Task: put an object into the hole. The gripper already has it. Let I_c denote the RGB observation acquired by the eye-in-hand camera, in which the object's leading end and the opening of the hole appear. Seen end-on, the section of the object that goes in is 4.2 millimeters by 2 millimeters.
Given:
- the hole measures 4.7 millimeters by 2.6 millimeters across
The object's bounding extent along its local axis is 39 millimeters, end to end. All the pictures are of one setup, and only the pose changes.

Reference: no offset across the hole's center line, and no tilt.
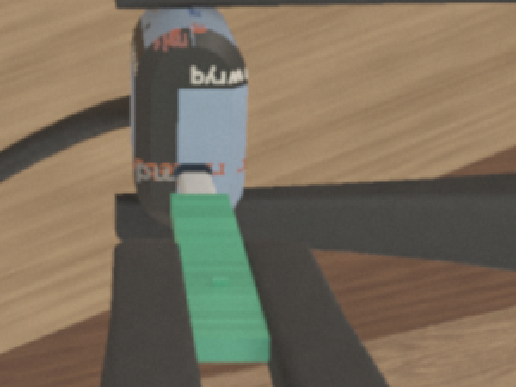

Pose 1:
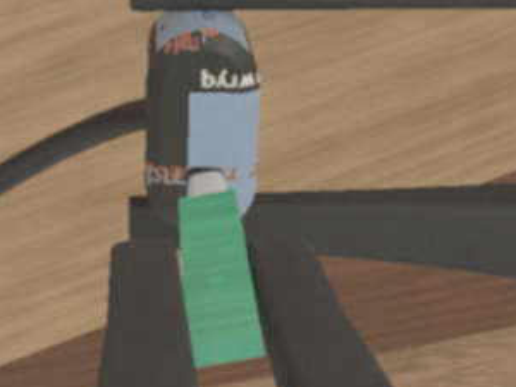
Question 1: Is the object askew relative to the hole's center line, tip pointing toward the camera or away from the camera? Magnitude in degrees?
0°
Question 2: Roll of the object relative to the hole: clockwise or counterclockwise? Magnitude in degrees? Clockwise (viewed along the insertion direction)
counterclockwise, 12°

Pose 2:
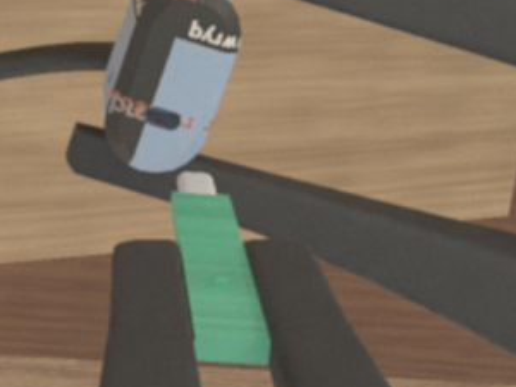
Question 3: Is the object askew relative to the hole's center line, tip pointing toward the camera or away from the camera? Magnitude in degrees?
0°
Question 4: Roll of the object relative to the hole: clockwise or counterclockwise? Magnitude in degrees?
counterclockwise, 14°

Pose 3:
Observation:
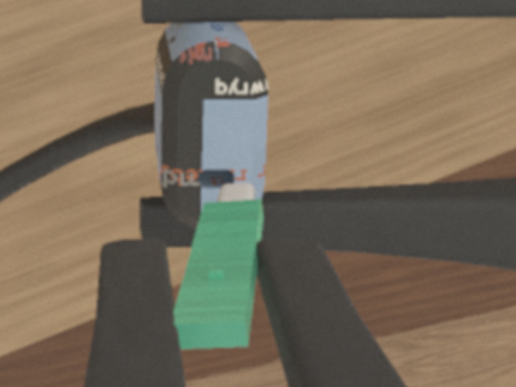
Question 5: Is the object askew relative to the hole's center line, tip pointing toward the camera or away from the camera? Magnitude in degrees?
away, 6°
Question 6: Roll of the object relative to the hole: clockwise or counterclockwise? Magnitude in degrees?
counterclockwise, 8°

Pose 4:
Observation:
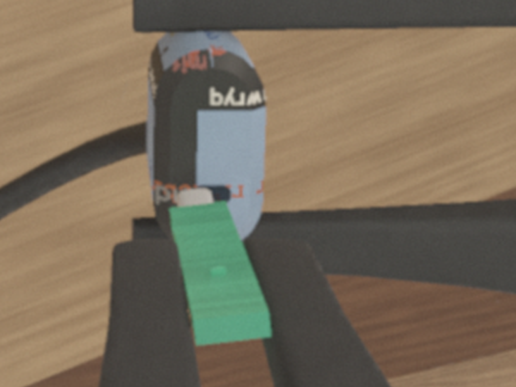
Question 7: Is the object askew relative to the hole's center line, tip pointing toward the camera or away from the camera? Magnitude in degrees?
away, 4°
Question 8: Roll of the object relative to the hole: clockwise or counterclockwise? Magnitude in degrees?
counterclockwise, 7°

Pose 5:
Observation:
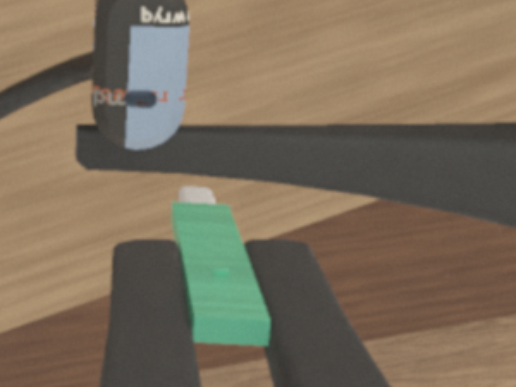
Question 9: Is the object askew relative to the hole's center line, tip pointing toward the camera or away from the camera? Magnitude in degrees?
away, 3°
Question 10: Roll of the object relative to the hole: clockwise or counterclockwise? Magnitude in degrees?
clockwise, 1°

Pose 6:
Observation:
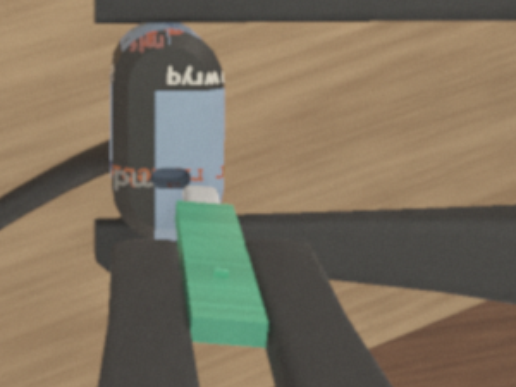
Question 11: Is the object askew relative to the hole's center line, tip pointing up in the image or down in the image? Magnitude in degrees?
up, 5°
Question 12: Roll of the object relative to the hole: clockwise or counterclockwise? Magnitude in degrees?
clockwise, 4°

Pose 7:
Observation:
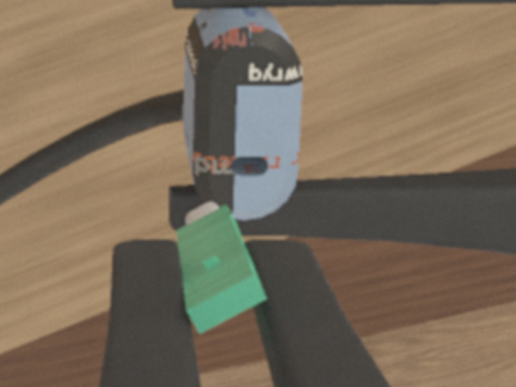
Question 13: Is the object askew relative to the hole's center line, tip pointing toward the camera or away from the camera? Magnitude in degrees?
away, 13°
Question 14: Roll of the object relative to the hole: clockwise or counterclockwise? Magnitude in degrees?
counterclockwise, 29°
